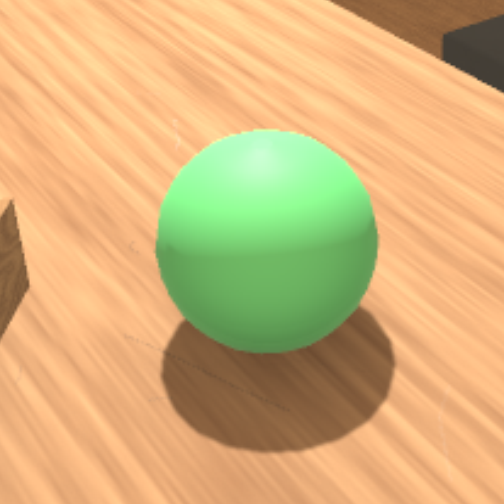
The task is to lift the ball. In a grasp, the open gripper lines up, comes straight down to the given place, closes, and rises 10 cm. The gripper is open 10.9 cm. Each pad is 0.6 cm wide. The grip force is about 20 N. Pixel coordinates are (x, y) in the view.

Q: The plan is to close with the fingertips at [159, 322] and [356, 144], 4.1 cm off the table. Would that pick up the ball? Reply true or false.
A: true
